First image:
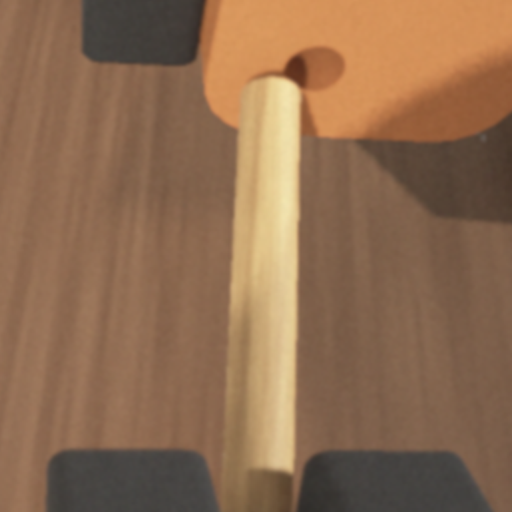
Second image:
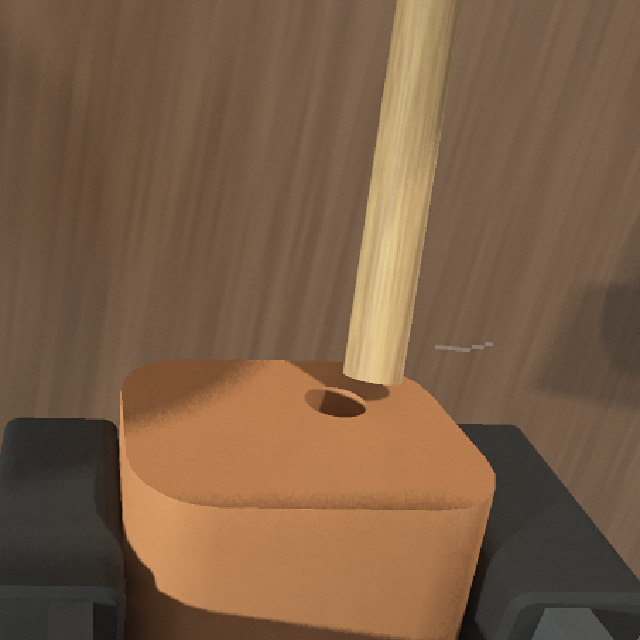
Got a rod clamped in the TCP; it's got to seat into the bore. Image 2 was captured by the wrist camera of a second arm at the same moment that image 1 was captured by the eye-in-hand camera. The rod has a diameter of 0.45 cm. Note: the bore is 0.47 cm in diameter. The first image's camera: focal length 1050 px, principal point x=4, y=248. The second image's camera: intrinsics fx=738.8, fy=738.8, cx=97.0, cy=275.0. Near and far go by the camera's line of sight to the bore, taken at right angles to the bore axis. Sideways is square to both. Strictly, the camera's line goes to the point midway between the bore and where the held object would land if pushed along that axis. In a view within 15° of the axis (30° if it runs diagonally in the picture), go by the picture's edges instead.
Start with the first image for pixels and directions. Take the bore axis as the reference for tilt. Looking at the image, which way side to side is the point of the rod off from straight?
Right

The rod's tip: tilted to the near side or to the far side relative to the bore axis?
Near side

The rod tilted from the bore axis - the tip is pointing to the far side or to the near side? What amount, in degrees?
11.1° to the near side
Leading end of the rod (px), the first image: x=269, y=95
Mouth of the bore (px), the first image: x=313, y=70
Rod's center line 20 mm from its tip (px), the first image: x=262, y=330
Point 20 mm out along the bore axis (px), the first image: x=354, y=269
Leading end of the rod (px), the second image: x=372, y=377
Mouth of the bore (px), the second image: x=335, y=401
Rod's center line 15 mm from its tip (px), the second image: x=400, y=190
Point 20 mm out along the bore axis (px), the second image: x=373, y=149
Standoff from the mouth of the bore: 1.4 mm
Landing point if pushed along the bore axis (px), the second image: x=369, y=392
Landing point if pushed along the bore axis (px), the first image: x=267, y=82

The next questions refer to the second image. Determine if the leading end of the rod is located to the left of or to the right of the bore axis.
Right
